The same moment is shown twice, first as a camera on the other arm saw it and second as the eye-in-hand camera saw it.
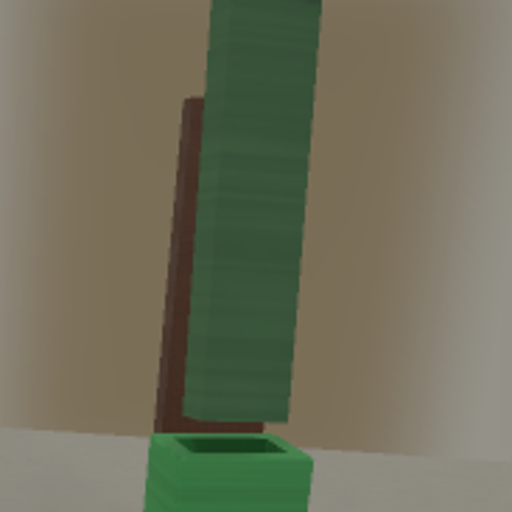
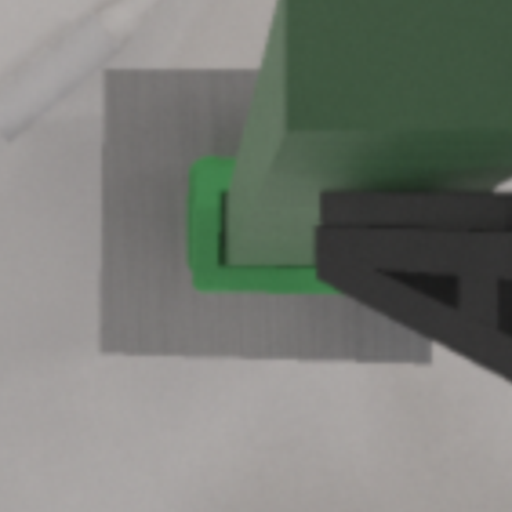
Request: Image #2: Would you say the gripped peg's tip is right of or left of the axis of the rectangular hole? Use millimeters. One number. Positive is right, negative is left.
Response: +0.2
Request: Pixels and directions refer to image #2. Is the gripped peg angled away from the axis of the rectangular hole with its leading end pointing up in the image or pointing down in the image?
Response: down
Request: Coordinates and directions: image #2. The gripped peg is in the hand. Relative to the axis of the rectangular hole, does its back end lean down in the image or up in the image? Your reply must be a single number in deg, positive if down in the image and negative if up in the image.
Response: -8
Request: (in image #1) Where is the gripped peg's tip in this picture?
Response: x=234, y=419
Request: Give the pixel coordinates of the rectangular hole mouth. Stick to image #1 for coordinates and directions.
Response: x=230, y=445
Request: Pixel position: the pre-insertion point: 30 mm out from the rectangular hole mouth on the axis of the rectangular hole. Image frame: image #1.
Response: x=249, y=271
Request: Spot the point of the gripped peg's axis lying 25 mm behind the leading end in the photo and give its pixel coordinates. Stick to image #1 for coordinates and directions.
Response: x=245, y=272
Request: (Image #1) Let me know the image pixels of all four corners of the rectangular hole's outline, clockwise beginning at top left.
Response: x=173, y=437, x=265, y=438, x=289, y=453, x=192, y=453
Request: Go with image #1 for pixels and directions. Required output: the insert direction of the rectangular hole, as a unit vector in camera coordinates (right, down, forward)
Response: [-0.06, 0.96, 0.27]
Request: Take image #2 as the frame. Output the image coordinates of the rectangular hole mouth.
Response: x=285, y=230
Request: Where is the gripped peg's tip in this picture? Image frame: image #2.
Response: x=288, y=232
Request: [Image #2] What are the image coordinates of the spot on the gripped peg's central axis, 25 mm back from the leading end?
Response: x=306, y=211
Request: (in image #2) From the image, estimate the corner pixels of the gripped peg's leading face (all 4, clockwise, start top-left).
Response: x=226, y=200, x=350, y=199, x=351, y=265, x=226, y=265
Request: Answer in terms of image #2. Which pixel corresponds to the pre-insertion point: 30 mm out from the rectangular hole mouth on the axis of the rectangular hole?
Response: x=299, y=240
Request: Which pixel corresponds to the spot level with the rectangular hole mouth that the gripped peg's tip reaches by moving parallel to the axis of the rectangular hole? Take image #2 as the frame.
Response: x=286, y=231
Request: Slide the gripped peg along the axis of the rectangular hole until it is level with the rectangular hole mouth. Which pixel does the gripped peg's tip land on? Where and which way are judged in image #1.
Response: x=231, y=445
